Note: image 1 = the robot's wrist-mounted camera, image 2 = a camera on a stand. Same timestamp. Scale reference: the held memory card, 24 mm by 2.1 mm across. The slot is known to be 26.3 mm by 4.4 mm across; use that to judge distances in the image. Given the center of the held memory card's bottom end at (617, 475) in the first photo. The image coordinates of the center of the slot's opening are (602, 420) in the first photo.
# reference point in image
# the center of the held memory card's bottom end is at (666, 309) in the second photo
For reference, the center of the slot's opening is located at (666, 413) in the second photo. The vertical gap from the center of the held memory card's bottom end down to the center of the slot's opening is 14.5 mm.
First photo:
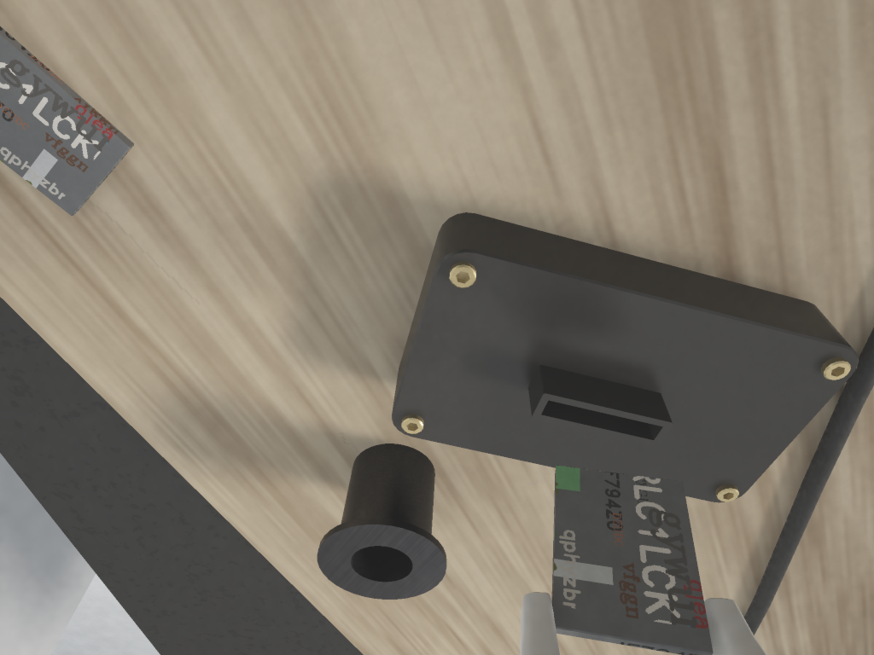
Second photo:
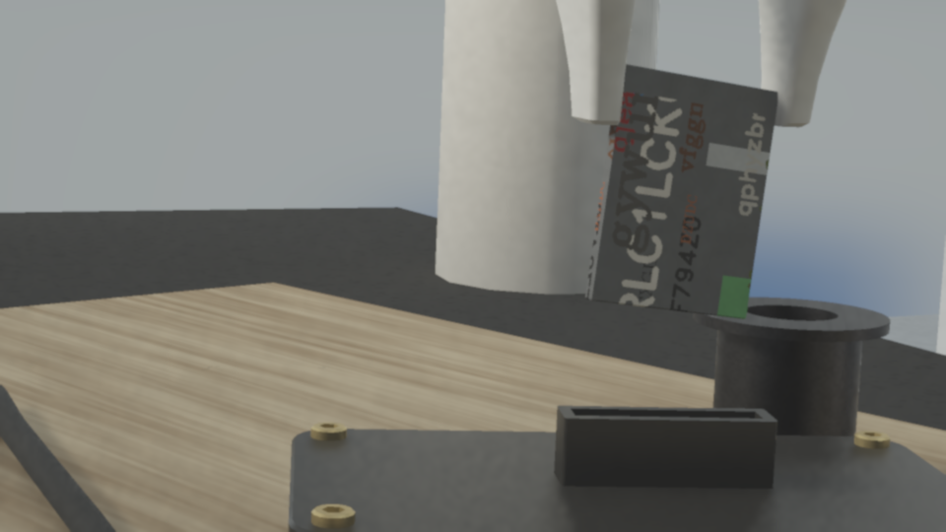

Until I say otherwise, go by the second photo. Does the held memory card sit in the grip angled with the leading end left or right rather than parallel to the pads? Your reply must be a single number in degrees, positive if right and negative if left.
-8
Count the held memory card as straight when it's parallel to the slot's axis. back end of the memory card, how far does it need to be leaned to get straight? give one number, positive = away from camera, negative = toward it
-7°
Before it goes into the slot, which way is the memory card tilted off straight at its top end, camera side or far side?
Far side
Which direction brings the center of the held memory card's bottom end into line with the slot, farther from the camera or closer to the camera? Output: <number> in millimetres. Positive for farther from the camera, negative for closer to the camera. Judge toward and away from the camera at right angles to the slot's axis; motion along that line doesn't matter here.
-0.5
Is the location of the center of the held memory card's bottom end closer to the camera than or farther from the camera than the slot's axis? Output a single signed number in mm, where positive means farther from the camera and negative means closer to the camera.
0.5
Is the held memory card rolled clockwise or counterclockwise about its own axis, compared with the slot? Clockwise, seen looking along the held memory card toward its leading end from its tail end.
counterclockwise
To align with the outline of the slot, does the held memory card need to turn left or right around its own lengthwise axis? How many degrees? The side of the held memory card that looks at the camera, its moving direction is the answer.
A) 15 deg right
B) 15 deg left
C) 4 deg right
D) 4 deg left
B
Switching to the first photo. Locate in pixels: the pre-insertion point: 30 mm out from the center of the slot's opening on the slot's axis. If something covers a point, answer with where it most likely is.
(633, 542)
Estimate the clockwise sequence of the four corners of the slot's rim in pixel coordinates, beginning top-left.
(548, 400), (663, 426), (653, 440), (540, 414)
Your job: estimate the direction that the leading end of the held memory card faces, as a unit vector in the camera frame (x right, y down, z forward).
[0.17, -0.63, 0.76]
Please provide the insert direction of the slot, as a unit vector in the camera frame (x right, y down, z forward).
[0.04, -0.59, 0.81]
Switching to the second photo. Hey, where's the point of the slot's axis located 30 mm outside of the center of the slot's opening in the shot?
(678, 197)
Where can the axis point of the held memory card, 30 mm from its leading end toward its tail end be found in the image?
(698, 92)
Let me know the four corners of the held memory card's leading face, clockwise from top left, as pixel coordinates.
(584, 299), (738, 317), (745, 319), (591, 300)
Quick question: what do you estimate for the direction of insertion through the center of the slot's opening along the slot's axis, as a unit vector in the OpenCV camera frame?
[-0.04, 0.99, 0.14]
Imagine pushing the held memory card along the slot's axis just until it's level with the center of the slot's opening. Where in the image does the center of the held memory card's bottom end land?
(660, 412)
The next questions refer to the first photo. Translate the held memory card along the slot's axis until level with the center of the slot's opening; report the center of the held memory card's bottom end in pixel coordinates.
(603, 423)
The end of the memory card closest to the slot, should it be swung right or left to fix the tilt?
It should be swung left.
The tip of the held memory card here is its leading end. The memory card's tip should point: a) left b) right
a
